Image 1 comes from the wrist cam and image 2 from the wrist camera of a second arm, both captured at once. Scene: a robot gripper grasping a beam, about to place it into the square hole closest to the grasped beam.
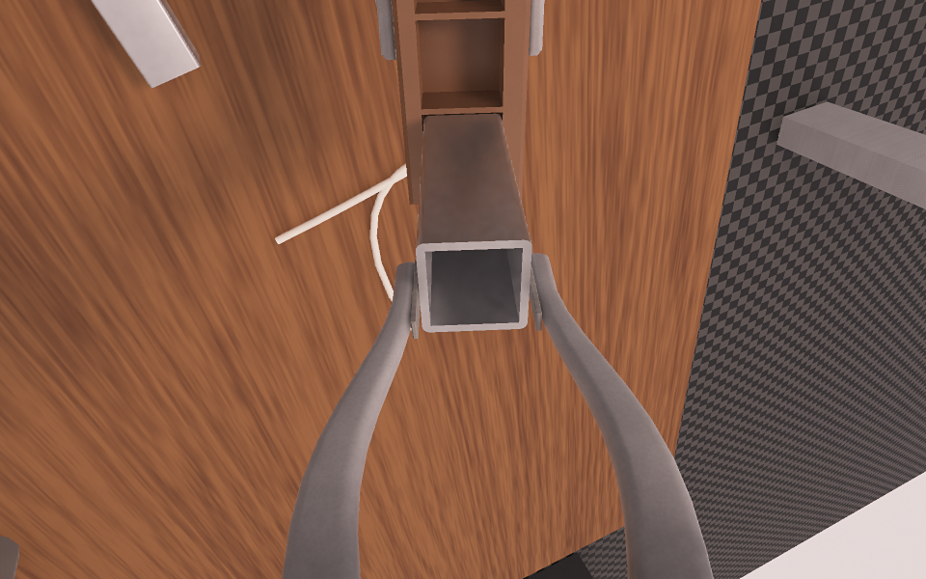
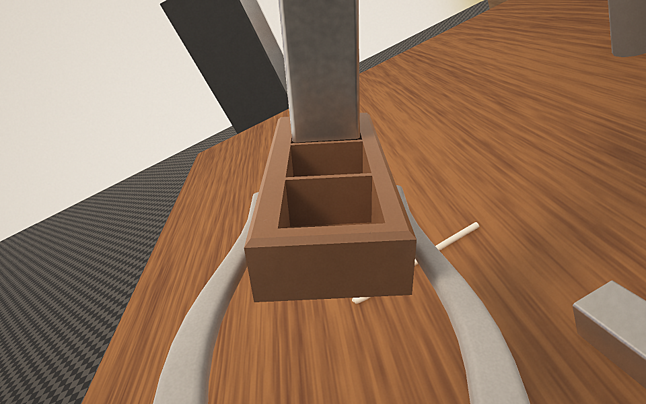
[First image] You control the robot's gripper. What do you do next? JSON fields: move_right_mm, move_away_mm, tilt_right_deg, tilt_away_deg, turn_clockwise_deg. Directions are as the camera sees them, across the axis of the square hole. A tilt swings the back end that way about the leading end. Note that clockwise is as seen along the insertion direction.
{"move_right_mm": -0.1, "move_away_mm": 0.3, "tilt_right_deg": 0, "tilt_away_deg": 0, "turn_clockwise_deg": 0}
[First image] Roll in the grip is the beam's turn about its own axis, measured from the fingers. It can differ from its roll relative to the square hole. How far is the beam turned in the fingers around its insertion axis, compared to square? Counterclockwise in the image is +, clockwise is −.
-3°
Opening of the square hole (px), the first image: (463, 151)
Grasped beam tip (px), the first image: (463, 151)
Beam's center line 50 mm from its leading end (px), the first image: (468, 213)
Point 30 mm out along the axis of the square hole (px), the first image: (465, 186)
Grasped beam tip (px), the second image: (325, 128)
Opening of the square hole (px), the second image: (325, 129)
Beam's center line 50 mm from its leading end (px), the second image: (318, 11)
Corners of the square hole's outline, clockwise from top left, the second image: (294, 120), (356, 117), (362, 139), (290, 143)
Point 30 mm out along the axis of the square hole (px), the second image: (322, 62)
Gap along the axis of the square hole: 0.3 mm
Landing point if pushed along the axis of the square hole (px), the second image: (325, 129)
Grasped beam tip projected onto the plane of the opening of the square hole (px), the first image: (463, 151)
